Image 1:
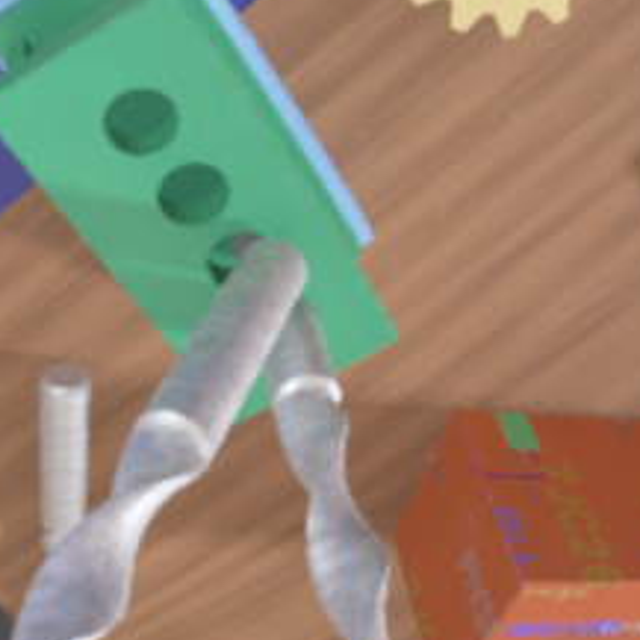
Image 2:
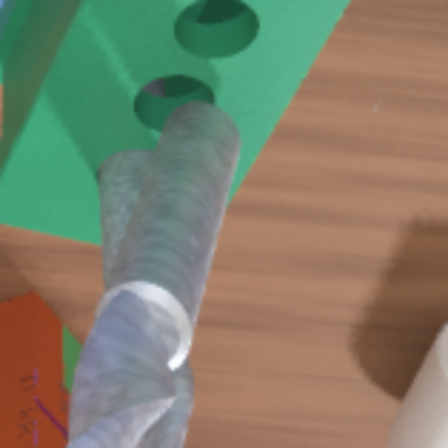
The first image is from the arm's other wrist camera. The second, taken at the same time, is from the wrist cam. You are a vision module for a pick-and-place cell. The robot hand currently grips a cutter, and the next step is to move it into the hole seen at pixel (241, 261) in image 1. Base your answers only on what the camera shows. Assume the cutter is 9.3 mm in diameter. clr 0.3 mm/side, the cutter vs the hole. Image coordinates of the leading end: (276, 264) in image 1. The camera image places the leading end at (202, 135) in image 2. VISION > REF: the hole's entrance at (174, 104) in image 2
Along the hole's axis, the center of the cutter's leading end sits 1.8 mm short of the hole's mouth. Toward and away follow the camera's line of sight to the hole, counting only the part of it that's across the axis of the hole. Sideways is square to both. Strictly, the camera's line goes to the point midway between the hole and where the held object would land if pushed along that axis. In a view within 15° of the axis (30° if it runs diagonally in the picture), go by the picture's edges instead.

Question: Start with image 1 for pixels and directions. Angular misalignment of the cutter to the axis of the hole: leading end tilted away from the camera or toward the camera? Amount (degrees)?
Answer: 11° away

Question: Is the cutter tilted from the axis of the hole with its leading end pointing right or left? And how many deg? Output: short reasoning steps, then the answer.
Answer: Leading end at (276, 264)
50 mm back along its center line: (135, 505)
If it were straight, that would be at (356, 543)
The difference has a component of 204.3 px left
At about 9.68 px/mm, that's 204.3 / 9.68 = 21.1 mm
Its rear end leans asin(21.1 / 50) = 25° that way, so its leading end points right
Answer: 25° right

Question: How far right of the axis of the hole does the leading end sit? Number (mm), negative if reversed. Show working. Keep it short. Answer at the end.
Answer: Leading end at (276, 264), hole at (241, 261)
Gap along the axis ≈ 1.8 mm
Pushed straight in, it lands at (273, 256)
Its miss has a component of 32.7 px right
Scale that way ≈ 7.2 px/mm
Offset = 32.7 / 7.2 = 4.5 mm
Answer: 4.5
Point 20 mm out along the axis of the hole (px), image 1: (265, 353)
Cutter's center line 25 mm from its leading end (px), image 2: (168, 246)
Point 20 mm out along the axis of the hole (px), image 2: (190, 251)
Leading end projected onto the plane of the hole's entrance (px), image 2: (201, 123)

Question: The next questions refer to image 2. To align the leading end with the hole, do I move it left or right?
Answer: Left

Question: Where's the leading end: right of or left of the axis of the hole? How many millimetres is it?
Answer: 2.9 mm right
